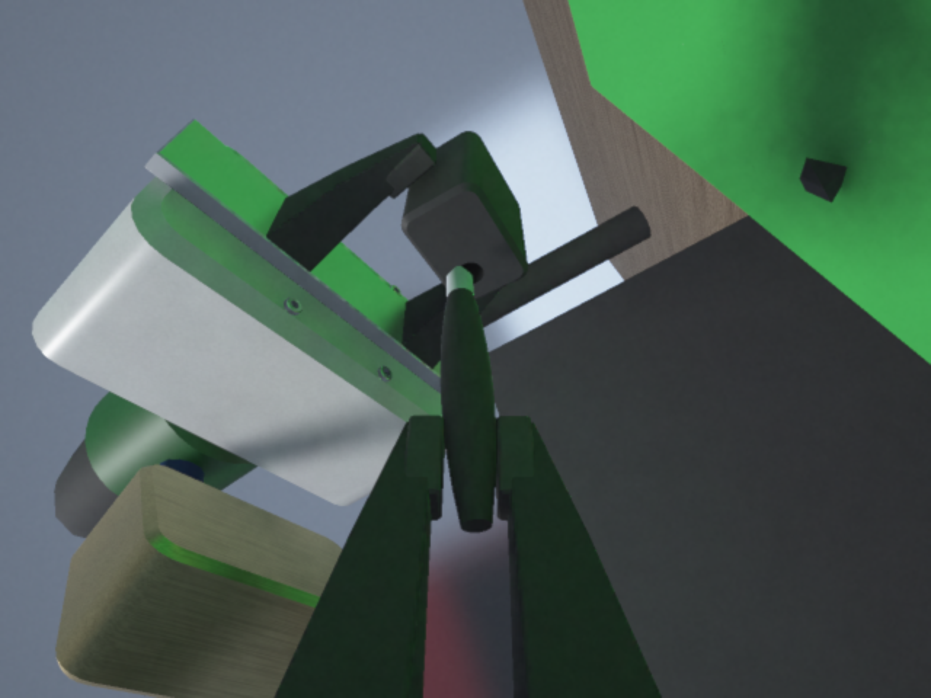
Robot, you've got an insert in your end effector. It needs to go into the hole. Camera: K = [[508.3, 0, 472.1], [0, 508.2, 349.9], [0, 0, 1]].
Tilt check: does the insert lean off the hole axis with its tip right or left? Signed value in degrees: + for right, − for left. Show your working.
Tip at (458, 270)
50 mm back along its center line: (470, 446)
If it were straight, that would be at (452, 437)
The difference has a component of 18.4 px right
At about 5.74 px/mm, that's 18.4 / 5.74 = 3.2 mm
Its tail end leans asin(3.2 / 50) = 4° that way, so its tip points left
Answer: -4
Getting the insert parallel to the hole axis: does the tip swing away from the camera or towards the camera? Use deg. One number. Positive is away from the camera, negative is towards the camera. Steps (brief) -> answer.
Tip at (458, 270)
50 mm back along its center line: (470, 446)
If it were straight, that would be at (452, 437)
The difference has a component of 9.2 px away from the camera
At about 3.43 px/mm, that's 9.2 / 3.43 = 2.7 mm
Its tail end leans asin(2.7 / 50) = 3° that way, so its tip points towards the camera
Answer: 3
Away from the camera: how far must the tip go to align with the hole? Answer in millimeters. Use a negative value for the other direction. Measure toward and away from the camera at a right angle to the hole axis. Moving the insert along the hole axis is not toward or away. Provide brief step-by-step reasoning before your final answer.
Tip at (458, 270), hole at (470, 273)
Gap along the axis ≈ 5.3 mm
Pushed straight in, it lands at (459, 258)
Its miss has a component of 14.6 px towards the camera
Scale that way ≈ 3.3 px/mm
Offset = 14.6 / 3.3 = 4.4 mm
Answer: 4.4
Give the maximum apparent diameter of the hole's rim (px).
26 px
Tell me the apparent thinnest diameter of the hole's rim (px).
21 px
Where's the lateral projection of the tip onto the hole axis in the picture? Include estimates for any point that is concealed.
(470, 285)
